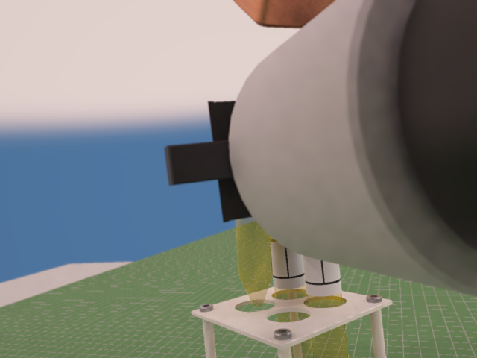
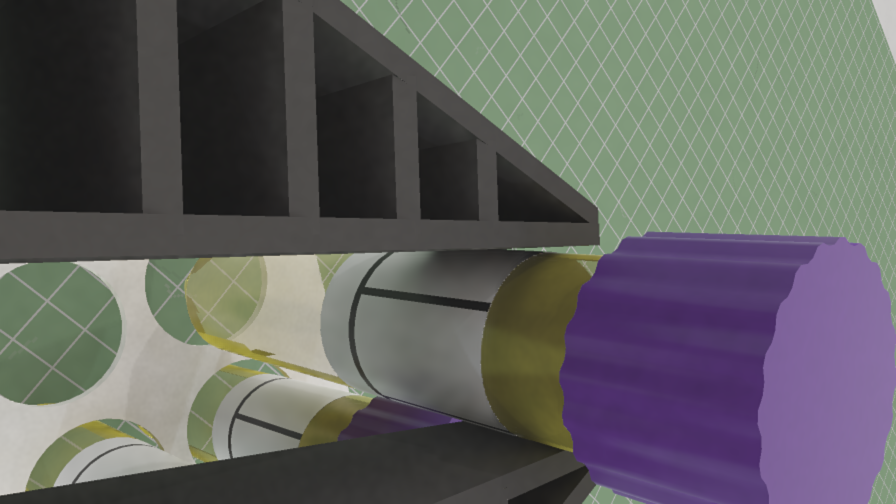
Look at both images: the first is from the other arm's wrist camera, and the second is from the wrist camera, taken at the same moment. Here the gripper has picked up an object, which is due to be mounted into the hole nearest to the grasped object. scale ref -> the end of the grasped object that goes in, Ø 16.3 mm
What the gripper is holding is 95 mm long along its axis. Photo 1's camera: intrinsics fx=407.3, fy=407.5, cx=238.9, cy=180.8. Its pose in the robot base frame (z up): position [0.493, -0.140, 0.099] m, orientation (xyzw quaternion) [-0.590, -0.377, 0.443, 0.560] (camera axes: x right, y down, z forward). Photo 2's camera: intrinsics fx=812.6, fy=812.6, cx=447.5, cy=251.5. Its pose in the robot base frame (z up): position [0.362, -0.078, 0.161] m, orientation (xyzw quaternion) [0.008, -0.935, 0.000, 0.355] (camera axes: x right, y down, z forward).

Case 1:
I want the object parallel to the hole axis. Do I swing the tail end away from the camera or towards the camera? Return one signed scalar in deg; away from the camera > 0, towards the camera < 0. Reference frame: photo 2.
0
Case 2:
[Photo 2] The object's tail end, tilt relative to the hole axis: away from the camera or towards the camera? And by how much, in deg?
0°
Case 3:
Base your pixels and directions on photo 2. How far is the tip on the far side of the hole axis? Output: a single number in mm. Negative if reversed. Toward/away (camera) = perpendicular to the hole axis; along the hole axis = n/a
-2
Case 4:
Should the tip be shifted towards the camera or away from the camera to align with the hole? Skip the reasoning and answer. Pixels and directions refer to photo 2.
Away
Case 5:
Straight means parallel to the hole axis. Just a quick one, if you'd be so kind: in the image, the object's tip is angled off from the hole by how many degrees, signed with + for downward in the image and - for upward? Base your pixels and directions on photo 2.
-2°
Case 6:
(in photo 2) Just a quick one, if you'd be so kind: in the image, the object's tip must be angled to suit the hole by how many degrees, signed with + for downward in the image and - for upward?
+2°
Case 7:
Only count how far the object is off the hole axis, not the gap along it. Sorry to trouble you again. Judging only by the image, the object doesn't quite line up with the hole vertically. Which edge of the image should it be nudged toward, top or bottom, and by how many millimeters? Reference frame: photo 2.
Top, 1 mm
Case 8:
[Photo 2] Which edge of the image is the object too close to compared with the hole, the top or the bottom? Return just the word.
bottom
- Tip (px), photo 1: (257, 305)
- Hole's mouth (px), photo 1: (255, 305)
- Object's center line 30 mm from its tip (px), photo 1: (253, 242)
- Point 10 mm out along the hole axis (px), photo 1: (253, 284)
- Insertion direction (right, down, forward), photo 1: [0.10, 0.99, -0.02]
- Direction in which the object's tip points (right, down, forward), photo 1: [0.07, 1.00, -0.03]
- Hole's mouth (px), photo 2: (209, 281)
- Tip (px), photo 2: (196, 286)
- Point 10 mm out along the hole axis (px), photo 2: (239, 283)
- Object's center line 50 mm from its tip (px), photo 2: (400, 320)
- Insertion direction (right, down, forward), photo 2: [-0.66, -0.01, 0.75]
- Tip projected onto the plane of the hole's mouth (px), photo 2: (196, 285)
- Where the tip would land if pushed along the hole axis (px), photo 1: (258, 306)
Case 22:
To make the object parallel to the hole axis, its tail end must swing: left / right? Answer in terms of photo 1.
Left
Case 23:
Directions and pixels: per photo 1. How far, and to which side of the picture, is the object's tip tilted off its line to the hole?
2° to the left
